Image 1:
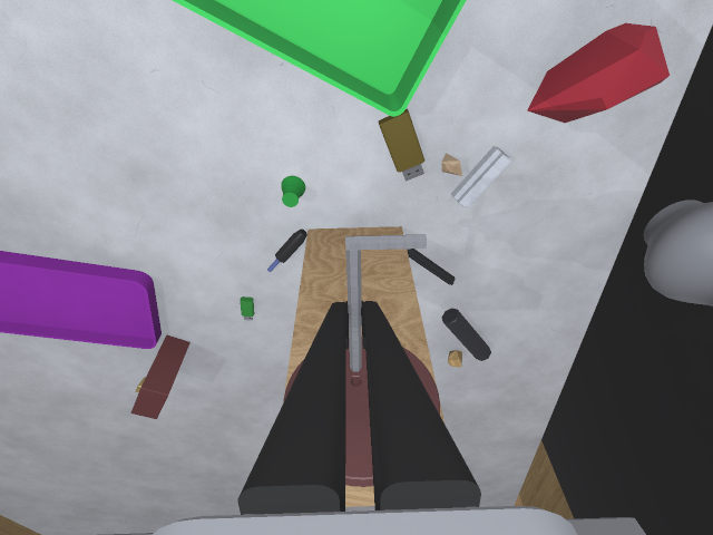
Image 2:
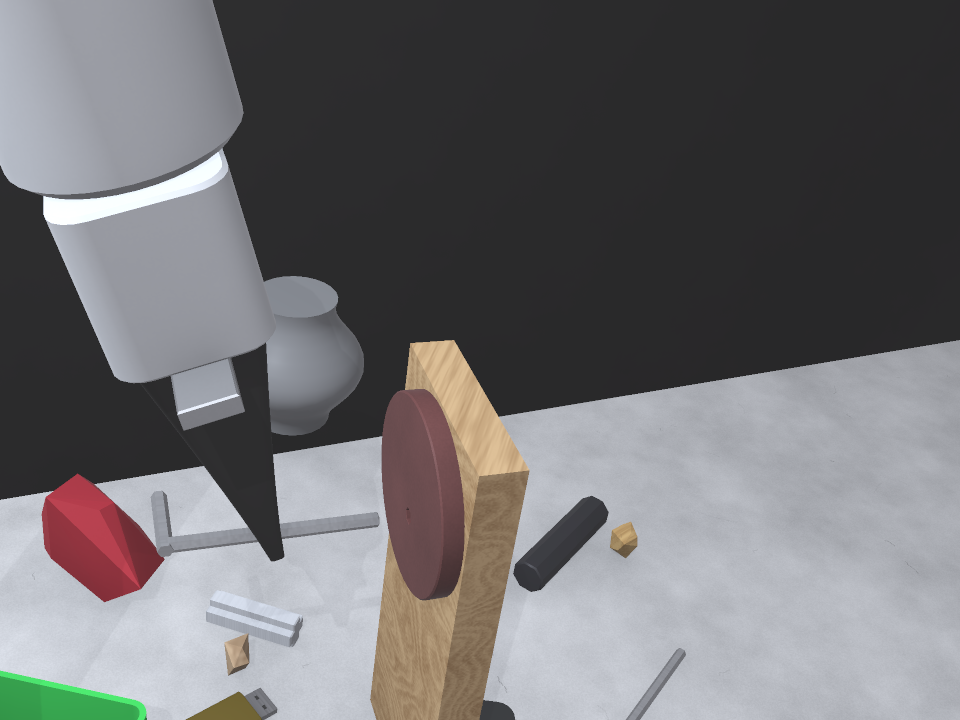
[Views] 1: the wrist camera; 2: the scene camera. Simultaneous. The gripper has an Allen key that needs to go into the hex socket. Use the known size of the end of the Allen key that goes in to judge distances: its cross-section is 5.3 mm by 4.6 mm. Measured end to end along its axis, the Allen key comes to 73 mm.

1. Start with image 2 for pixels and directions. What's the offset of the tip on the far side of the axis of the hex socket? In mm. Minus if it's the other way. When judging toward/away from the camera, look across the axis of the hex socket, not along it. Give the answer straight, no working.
-0.1
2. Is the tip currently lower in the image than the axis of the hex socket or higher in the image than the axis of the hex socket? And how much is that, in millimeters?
higher, 0.1 mm
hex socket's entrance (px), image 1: (356, 381)
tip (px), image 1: (355, 367)
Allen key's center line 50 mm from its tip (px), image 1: (354, 287)
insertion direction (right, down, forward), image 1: [0.02, 0.78, 0.63]
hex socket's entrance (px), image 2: (408, 515)
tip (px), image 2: (378, 519)
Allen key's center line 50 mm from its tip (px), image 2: (229, 537)
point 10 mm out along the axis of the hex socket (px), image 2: (380, 519)
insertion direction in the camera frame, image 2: [0.94, -0.07, 0.33]
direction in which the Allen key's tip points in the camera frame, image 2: [0.94, -0.07, 0.33]
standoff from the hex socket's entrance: 10.8 mm
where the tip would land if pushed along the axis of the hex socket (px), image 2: (408, 515)
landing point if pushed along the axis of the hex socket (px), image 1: (356, 381)
